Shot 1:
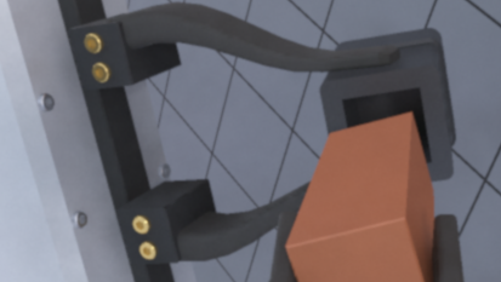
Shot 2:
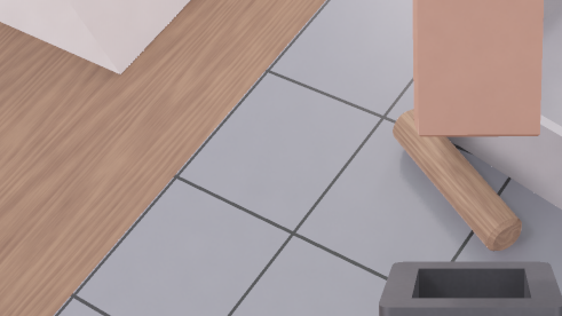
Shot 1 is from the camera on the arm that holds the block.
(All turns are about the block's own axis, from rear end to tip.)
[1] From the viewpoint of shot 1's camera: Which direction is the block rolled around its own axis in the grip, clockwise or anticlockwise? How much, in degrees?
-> Anticlockwise, 16.7°
